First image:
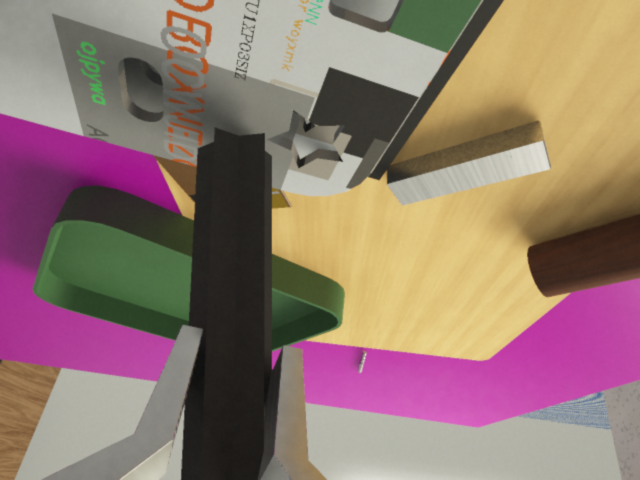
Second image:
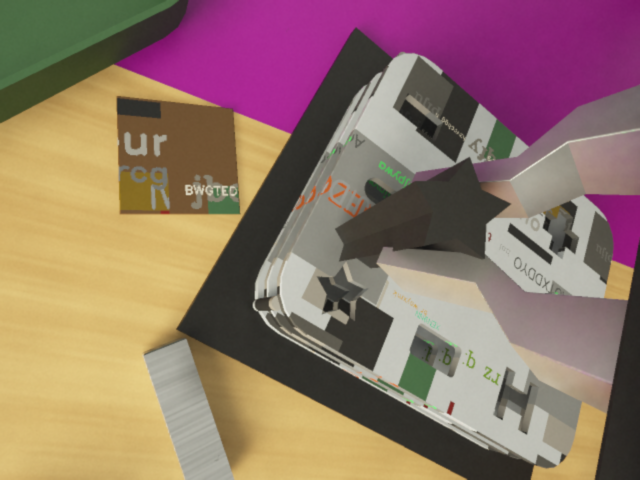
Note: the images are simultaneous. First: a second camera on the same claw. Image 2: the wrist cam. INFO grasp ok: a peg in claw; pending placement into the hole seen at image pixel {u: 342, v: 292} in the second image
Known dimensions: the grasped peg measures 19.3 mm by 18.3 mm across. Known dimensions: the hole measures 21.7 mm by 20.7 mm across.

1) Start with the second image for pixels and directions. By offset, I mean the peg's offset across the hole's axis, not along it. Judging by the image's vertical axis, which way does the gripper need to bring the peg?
Down
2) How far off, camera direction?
8.6 mm too far from the camera.
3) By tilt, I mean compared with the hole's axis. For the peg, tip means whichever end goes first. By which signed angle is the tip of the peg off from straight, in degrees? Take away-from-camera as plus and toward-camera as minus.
+17°
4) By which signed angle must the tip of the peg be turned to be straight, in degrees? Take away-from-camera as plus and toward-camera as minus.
-17°
